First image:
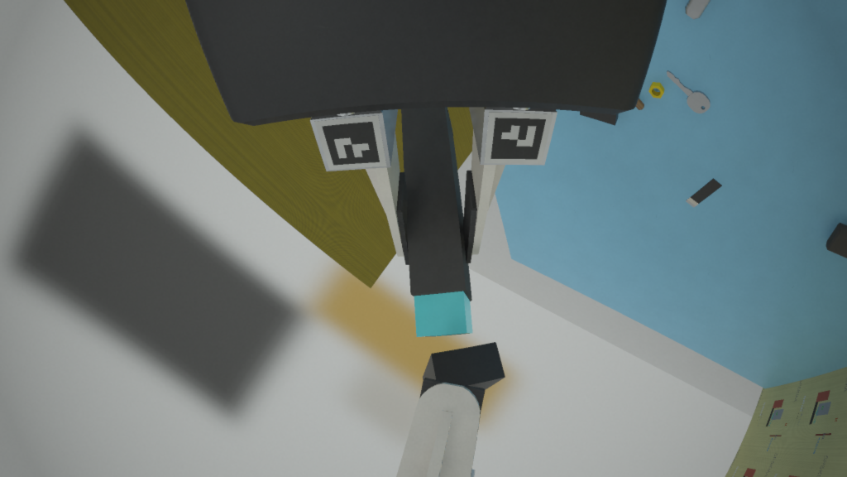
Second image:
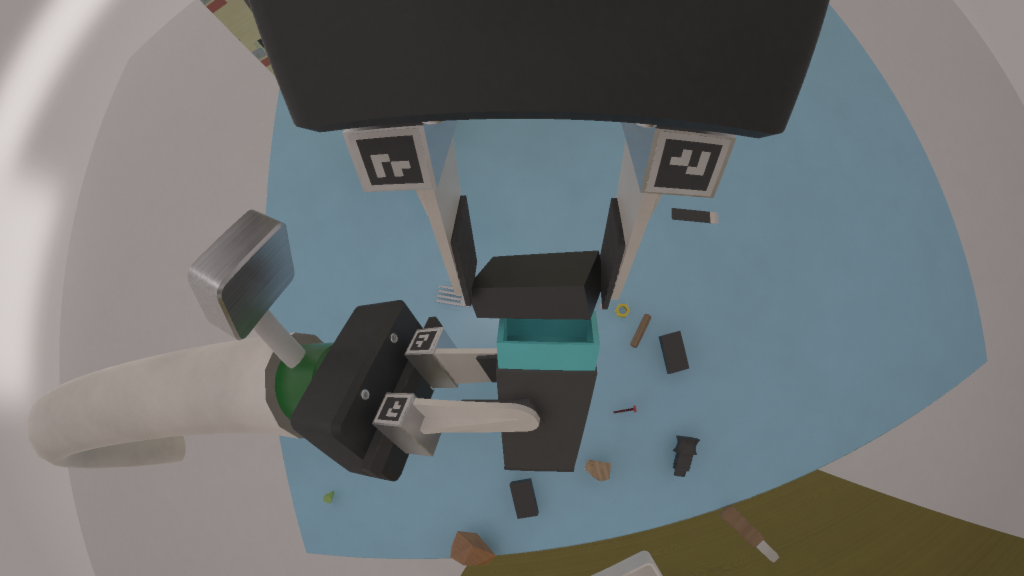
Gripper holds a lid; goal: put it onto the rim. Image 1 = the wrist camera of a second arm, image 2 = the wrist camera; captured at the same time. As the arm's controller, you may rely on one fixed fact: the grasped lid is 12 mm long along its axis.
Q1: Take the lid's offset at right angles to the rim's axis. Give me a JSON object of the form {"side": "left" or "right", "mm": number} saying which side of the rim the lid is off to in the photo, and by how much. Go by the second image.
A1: {"side": "left", "mm": 2.9}

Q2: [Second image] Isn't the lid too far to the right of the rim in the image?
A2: No

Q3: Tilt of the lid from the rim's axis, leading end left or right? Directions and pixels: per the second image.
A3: right

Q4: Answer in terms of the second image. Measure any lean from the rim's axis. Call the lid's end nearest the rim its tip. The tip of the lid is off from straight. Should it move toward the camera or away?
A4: away

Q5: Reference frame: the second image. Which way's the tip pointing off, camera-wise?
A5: Toward the camera.

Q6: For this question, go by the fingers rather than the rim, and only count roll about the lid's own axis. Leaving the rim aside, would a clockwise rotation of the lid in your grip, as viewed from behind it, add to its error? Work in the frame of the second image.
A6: Yes

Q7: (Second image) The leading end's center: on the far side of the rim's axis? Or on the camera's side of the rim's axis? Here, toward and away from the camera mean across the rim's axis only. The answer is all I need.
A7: far side

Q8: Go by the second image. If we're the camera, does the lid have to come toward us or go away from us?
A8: toward us

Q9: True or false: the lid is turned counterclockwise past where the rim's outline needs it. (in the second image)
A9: False

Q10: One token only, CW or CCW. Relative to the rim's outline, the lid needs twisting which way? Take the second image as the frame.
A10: CCW

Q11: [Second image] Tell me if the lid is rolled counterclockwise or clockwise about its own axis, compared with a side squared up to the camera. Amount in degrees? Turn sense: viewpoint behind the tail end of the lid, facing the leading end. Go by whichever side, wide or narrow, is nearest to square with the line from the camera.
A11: clockwise, 27.2°
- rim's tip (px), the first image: (448, 335)
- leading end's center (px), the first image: (454, 361)
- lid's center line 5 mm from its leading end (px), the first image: (457, 374)
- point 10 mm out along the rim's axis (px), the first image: (450, 361)
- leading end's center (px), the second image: (541, 300)
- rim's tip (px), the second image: (548, 326)
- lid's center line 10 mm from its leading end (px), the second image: (534, 274)
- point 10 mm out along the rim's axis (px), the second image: (549, 305)
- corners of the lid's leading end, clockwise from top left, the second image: (501, 284), (604, 282), (590, 320), (477, 318)
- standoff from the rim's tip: 10.2 mm
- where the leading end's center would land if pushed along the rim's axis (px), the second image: (540, 322)
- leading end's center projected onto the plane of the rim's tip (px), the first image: (452, 334)

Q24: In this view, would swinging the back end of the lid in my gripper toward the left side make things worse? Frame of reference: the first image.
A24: No

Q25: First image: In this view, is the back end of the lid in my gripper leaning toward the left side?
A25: No
